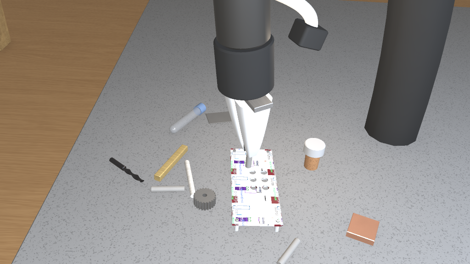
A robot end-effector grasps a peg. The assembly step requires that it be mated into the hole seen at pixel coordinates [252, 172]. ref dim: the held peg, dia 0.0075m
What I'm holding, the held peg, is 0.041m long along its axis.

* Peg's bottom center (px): (248, 166)
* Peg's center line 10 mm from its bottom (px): (248, 160)
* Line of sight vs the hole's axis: 50°
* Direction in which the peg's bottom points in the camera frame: [-0.06, 0.80, 0.59]
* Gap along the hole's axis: 8 mm
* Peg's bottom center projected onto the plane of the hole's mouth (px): (247, 171)
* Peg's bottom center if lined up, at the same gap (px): (252, 166)
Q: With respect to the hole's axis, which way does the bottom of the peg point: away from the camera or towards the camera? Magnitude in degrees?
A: Hard to tell from this view: probably between 7° towards and 27° away. A closer look or another angle would help.
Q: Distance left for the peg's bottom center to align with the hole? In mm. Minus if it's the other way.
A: -6
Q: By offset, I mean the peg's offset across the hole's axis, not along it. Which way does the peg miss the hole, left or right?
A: left
